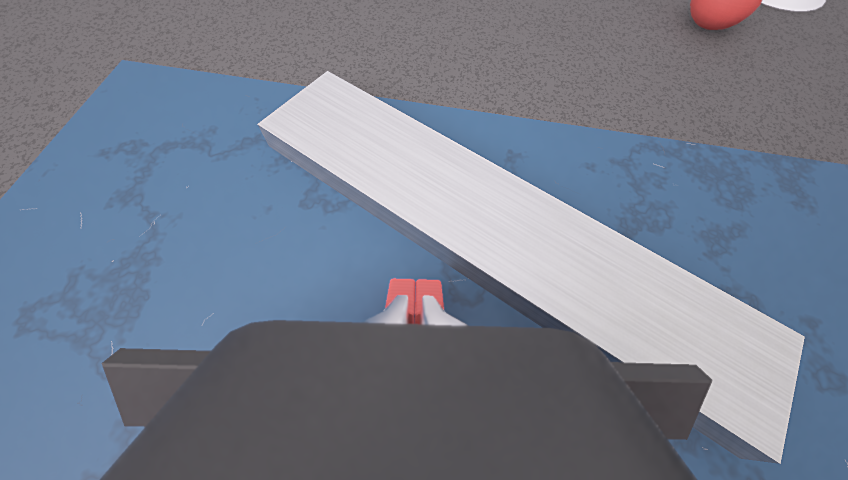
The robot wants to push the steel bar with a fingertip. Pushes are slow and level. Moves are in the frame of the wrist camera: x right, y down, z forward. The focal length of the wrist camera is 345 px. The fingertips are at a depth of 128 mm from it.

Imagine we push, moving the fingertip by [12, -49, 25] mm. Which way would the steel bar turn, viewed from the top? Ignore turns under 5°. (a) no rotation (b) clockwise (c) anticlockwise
b
